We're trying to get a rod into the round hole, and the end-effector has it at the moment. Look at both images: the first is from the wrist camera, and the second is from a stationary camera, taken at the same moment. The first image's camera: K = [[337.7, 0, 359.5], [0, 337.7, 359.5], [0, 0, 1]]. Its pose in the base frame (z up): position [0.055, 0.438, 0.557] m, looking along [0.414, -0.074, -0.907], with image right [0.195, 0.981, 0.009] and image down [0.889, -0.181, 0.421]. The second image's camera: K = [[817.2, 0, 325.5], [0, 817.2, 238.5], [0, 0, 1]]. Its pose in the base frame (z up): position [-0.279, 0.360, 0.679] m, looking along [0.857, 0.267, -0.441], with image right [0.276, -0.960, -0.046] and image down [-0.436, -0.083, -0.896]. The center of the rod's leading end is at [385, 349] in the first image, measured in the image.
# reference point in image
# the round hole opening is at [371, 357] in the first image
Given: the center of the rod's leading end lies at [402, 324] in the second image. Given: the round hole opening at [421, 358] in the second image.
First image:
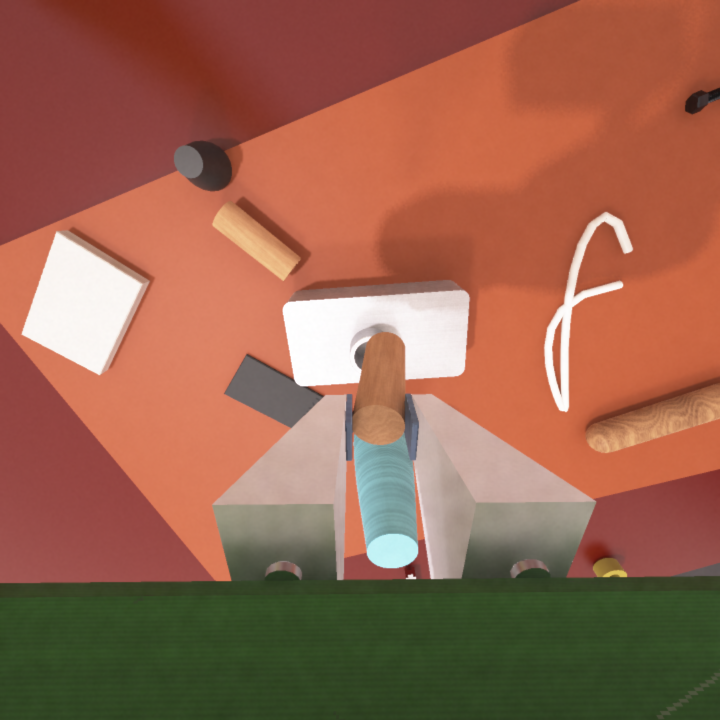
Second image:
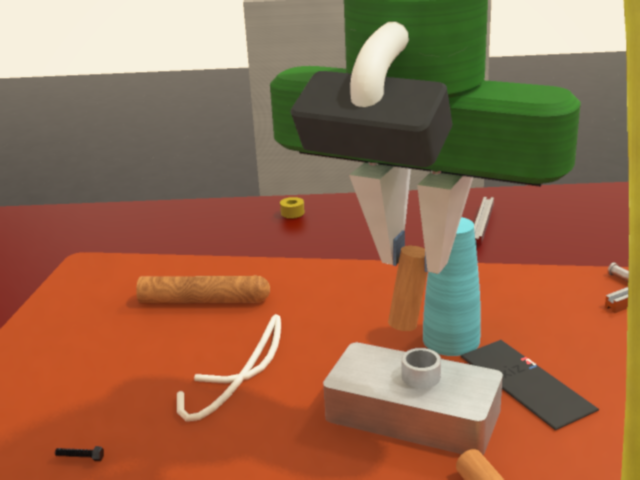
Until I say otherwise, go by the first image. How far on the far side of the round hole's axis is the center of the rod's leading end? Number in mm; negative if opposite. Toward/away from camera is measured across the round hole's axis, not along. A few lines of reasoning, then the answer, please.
The first image: tip at [385, 349], round hole at [371, 357]
The second image: tip at [402, 324], round hole at [421, 358]
Let g be the gap along the axis, d the offset away from the first image's camera, and s the offset to the right in the first image
s ≈ 7.0 mm
In the first image it looks -2.6 mm out along the axis: 0.41 g + 0.91 d - 0.04 s = -2.6
In the second image it looks 19.5 mm out along the axis: 0.82 g + 0.55 d + 0.12 s = 19.5
Solving: g = 35.1 mm, d = -18.3 mm
=> -18.3

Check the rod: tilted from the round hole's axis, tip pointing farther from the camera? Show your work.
If it were straight, the rod would be seen about 24° from end-on
It's seen about 31° from end-on
Its back end leans 31 - 24 = 7° farther from the camera, so its tip points closer to the camera
=> No

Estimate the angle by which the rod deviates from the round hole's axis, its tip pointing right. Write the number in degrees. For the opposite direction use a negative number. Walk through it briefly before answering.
Tip at [385, 349]
30 mm back along its center line: [380, 394]
If it were straight, that would be at [392, 384]
The difference has a component of 12.8 px left
At about 2.95 px/mm, that's 12.8 / 2.95 = 4.3 mm
Its back end leans asin(4.3 / 30) = 8° that way, so its tip points right
=> 8

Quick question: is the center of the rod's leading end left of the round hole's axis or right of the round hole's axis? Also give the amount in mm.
7.0 mm right
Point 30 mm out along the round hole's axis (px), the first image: [374, 384]
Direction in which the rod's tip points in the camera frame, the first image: [0.12, -0.54, 0.83]
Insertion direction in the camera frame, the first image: [-0.01, -0.42, 0.91]
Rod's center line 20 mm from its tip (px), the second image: [408, 292]
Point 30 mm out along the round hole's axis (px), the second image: [421, 316]
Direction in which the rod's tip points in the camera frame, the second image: [-0.13, 0.92, 0.38]
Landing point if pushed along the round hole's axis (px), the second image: [402, 374]
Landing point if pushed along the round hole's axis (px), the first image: [380, 322]
